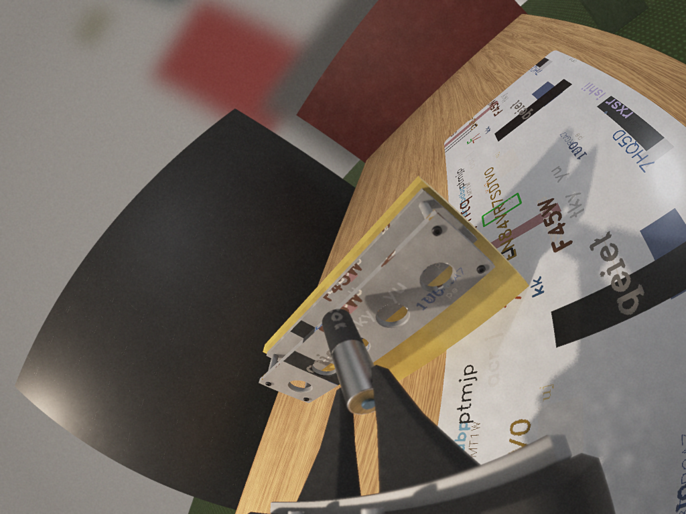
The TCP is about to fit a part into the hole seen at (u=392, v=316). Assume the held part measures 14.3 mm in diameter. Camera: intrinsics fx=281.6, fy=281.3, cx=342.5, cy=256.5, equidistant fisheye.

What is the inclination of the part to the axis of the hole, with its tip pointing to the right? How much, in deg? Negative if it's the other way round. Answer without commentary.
-16
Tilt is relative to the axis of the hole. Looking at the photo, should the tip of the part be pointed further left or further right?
It should be pointed further right.
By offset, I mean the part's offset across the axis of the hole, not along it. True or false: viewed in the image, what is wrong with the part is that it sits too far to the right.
False
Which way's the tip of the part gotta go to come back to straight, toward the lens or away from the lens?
Toward
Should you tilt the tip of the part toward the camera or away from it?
toward
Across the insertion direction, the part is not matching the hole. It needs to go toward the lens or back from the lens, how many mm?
Back from the lens, 6.7 mm.
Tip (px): (336, 321)
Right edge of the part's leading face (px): (351, 318)
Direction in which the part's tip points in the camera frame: [-0.23, -0.36, 0.90]
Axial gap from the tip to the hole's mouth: 8.4 mm
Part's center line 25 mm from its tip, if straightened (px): (333, 364)
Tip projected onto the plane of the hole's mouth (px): (337, 308)
